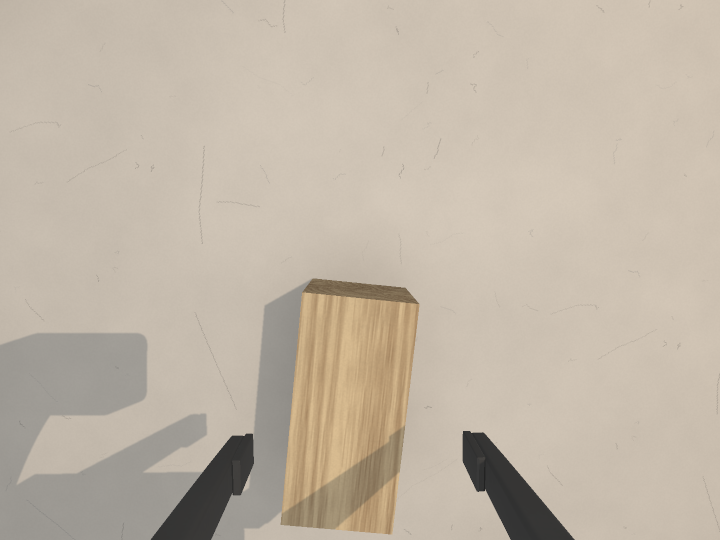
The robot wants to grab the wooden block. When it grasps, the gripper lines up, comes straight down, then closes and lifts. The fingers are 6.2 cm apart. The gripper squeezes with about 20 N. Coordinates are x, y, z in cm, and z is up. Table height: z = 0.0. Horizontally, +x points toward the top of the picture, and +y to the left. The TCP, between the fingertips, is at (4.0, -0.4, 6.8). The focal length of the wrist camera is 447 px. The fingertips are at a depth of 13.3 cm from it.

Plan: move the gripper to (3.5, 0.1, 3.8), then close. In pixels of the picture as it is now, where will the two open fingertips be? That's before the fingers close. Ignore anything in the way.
(258, 419) and (428, 417)

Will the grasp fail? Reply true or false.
false

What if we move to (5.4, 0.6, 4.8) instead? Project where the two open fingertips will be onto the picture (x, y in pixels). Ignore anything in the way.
(234, 378) and (418, 376)

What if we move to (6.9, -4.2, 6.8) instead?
(381, 352) and (593, 350)
